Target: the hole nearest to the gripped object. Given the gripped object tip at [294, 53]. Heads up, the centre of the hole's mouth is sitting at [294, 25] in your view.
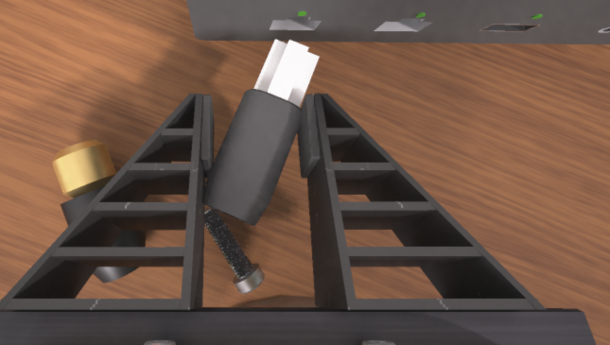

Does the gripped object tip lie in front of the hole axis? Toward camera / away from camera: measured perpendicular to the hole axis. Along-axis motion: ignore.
Yes

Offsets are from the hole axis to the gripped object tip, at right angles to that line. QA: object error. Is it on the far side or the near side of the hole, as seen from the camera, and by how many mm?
Near side, 1.2 mm

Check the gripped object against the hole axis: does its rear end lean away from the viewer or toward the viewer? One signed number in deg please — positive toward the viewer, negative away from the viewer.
16

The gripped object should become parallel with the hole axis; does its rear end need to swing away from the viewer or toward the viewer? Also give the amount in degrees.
Away, 16°

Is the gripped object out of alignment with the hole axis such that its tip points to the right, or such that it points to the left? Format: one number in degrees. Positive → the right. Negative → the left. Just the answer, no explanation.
21

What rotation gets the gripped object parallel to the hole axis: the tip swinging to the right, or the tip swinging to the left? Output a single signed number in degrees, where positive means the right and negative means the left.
-21

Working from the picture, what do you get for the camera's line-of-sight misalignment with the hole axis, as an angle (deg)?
71°

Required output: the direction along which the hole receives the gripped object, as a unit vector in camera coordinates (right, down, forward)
[0.00, -1.00, 0.08]

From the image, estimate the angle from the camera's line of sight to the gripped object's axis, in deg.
61°

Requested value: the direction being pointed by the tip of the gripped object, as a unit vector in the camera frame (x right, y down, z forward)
[0.39, -0.88, 0.26]

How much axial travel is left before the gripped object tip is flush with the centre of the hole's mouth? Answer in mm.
7.7 mm

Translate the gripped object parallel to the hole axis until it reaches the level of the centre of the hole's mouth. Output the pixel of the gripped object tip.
[294, 23]

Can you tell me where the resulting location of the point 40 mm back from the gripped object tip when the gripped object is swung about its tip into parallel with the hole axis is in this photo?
[296, 212]
